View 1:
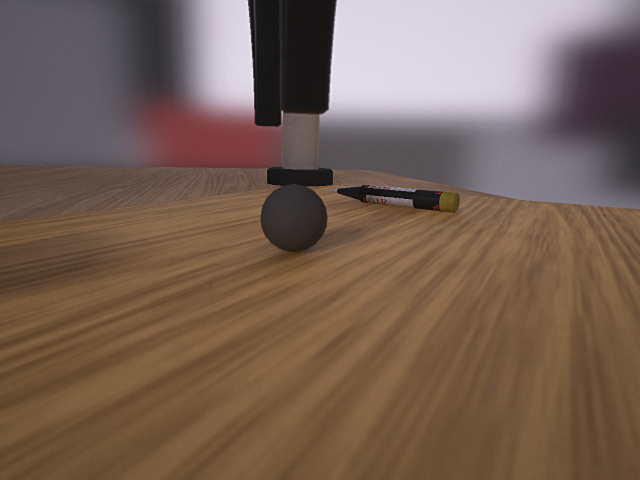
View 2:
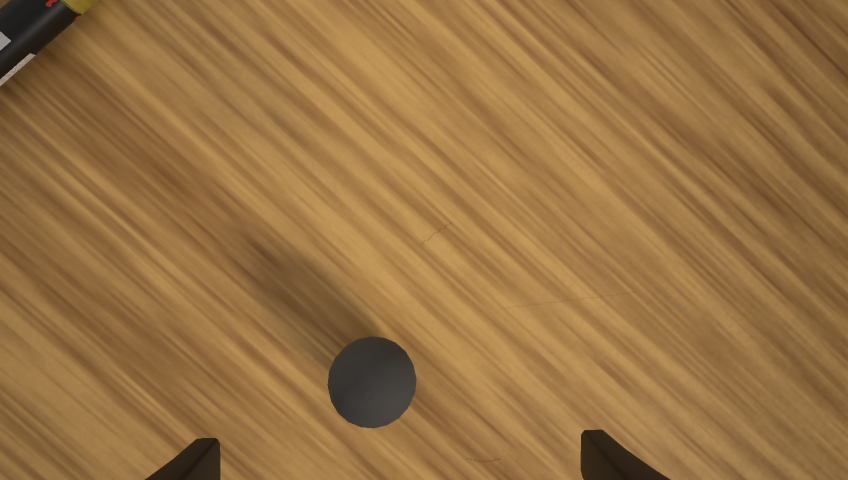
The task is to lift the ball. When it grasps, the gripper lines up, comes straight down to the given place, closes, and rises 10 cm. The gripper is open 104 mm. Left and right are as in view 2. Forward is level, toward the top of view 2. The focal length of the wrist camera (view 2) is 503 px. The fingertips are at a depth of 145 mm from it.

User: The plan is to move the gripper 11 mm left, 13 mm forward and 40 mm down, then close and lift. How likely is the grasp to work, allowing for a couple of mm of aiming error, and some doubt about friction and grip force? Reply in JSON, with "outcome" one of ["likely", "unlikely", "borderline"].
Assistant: {"outcome": "borderline"}

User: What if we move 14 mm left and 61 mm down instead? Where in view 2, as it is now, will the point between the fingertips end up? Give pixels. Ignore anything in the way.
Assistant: (367, 389)

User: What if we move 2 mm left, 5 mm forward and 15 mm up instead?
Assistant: (395, 463)

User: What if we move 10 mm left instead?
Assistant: (367, 457)

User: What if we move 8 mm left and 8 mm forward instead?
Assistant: (374, 430)

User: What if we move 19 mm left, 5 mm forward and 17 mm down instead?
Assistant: (343, 418)

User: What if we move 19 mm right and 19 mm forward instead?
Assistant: (467, 392)
